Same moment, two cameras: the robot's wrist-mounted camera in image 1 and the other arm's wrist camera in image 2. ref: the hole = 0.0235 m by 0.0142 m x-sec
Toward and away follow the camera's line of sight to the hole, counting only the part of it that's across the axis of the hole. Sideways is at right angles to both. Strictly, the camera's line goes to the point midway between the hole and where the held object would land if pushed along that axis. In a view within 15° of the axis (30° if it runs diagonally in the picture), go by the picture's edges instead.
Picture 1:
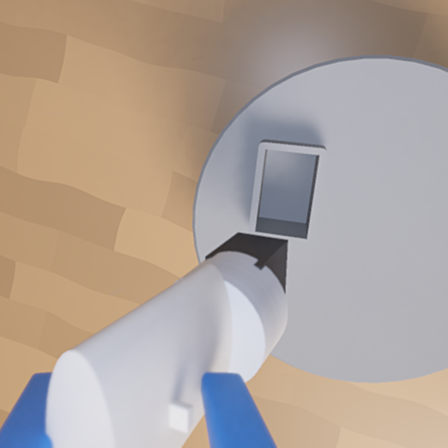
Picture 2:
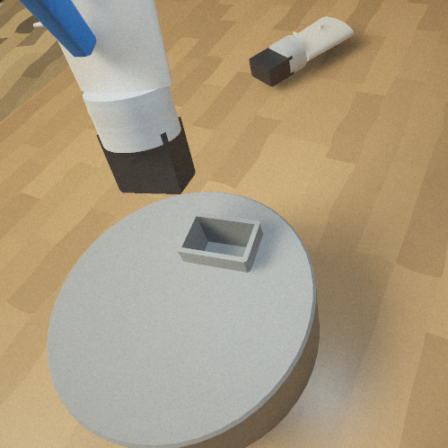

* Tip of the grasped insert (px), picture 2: [159, 183]
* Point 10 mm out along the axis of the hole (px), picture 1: [285, 202]
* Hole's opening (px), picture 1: [286, 194]
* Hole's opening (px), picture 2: [218, 235]
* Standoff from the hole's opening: 21.7 mm

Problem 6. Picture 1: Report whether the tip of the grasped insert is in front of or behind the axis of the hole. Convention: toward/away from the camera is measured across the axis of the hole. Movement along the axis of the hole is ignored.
Behind

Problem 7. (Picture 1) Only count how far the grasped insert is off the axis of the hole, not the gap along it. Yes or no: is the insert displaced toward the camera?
No
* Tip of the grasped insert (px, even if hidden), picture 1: [262, 276]

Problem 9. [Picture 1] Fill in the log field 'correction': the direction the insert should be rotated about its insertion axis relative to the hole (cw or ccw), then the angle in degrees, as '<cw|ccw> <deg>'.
cw 4.6

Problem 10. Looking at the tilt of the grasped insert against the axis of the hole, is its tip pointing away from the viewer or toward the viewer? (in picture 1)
Toward

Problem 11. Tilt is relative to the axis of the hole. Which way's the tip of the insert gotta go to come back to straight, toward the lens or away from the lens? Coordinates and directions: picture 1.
Away
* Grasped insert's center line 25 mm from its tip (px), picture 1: [222, 318]
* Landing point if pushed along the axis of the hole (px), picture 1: [266, 249]
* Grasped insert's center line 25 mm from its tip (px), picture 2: [133, 110]
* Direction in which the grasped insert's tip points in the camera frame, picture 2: [0.11, 0.78, 0.61]
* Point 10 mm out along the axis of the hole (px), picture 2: [210, 218]
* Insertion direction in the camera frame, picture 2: [0.13, 0.59, 0.80]
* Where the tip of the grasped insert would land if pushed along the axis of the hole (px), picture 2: [181, 222]

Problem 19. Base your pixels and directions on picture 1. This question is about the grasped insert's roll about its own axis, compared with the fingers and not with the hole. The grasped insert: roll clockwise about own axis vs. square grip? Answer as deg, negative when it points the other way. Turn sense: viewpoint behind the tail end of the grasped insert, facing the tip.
-1.0

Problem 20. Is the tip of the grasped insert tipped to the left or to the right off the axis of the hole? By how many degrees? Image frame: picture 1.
Right, 15.3 deg

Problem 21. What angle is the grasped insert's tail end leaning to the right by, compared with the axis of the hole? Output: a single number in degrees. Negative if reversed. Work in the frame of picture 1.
-15.3

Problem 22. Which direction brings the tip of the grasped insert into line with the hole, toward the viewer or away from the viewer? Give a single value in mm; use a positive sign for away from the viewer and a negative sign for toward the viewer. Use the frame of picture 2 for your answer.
-13.4

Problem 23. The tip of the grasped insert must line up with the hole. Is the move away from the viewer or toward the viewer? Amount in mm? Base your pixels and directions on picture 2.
Toward, 13.4 mm
